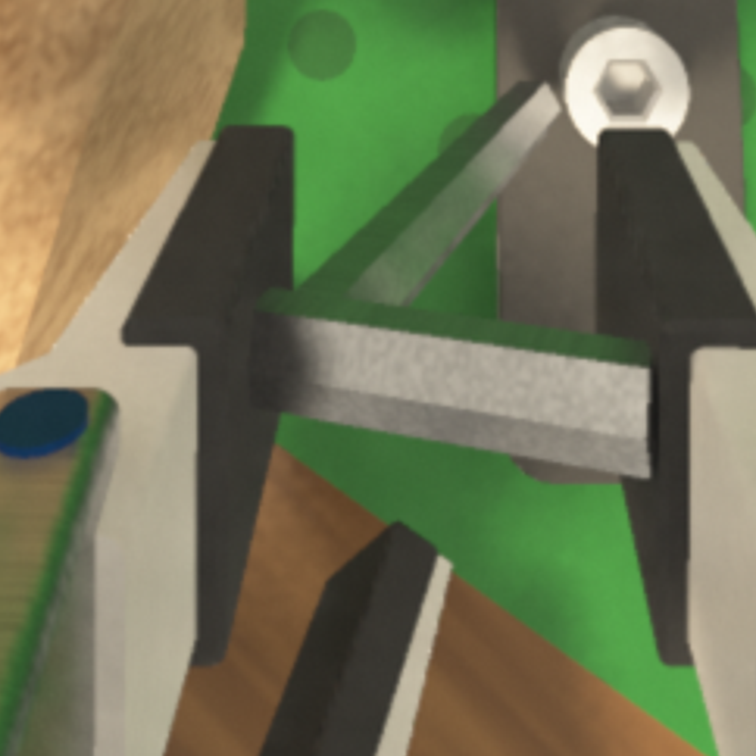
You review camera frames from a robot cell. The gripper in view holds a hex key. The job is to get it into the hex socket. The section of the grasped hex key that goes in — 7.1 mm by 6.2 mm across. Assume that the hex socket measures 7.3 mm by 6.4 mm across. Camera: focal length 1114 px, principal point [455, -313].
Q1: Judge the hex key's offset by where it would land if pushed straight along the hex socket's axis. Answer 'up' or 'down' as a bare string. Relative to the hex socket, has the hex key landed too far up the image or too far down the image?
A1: down

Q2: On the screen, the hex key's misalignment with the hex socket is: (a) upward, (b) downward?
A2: (b) downward

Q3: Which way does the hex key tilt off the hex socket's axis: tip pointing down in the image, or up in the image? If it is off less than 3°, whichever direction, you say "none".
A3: none

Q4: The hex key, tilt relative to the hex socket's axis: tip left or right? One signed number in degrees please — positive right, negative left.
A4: +18

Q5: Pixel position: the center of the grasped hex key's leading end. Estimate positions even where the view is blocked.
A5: [533, 106]

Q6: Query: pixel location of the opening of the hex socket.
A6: [627, 91]

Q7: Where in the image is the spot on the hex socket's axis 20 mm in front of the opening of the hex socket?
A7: [656, 132]

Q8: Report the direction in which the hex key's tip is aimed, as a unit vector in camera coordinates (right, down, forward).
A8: [0.30, 0.11, 0.95]

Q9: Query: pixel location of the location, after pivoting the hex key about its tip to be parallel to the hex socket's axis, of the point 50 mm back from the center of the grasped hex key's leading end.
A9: [579, 255]

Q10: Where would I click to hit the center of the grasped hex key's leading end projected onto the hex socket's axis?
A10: [628, 92]

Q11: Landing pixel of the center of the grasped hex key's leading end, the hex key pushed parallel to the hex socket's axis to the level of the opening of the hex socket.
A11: [532, 104]
